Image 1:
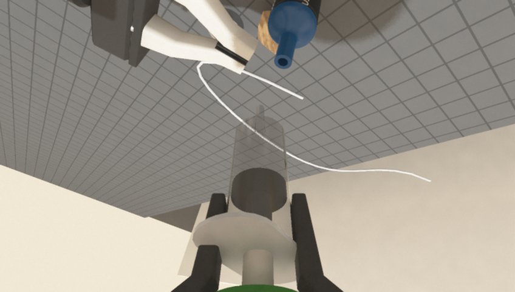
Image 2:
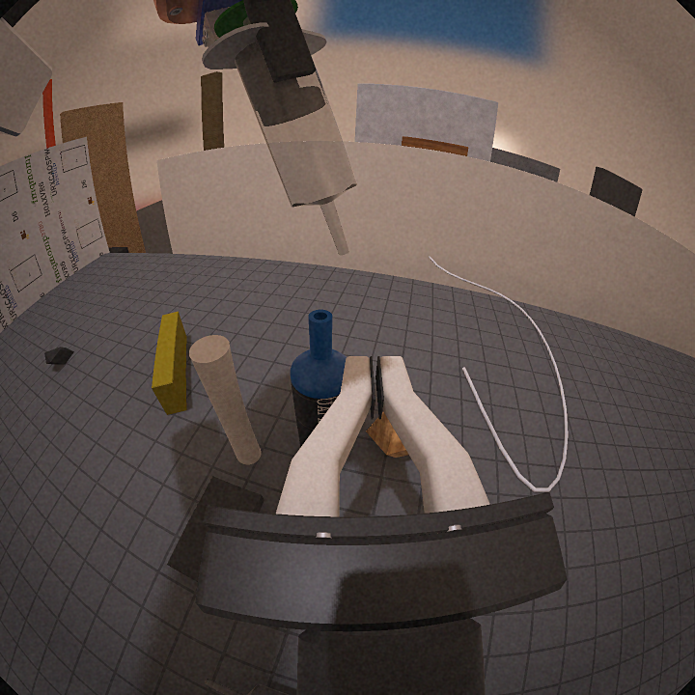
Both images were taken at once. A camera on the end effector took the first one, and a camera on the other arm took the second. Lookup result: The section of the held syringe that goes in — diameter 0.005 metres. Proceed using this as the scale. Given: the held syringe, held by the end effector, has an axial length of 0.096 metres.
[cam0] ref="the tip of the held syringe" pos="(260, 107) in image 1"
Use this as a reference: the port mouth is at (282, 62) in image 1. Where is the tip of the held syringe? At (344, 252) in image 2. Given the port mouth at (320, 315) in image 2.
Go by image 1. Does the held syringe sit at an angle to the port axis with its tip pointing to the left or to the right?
Left

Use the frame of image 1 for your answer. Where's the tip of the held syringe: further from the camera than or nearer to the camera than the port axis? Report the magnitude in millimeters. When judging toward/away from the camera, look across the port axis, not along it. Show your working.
Image 1: tip at (260, 107), port at (282, 62)
Image 2: tip at (344, 252), port at (320, 315)
Let g be the gap along the axis, d the offset away from image 1's camera, and s the offset to the right in image 1
s ≈ -5.5 mm
In image 1 it looks 25.8 mm out along the axis: 0.67 g + 0.74 d + 0.02 s = 25.8
In image 2 it looks 8.8 mm across the axis (right is positive): 0.97 d - 0.23 s = 8.8
Solving: g = 30.1 mm, d = 7.8 mm
So: Further, 7.8 mm

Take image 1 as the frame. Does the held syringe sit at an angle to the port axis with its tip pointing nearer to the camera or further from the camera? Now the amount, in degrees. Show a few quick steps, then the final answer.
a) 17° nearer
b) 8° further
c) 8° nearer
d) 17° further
If it were straight, the held syringe would be seen about 52° from end-on
It's seen about 35° from end-on
Its back end leans 52 - 35 = 17° nearer to the camera, so its tip points further from the camera
So: d
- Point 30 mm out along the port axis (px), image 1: (272, 101)
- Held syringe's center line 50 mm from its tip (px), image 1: (259, 180)
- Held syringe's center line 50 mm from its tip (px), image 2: (297, 121)
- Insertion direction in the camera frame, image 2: [-0.04, 0.77, 0.64]
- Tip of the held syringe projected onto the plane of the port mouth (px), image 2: (341, 320)
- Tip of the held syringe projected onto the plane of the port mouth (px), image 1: (271, 69)

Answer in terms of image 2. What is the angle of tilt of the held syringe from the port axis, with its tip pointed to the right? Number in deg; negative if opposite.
20

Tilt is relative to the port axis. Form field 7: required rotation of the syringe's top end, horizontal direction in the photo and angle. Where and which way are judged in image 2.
Right, 20°

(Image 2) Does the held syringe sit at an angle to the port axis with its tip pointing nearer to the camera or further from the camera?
Nearer

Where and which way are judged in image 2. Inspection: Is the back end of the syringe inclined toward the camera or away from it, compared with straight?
The back end is inclined 4° away from the camera.
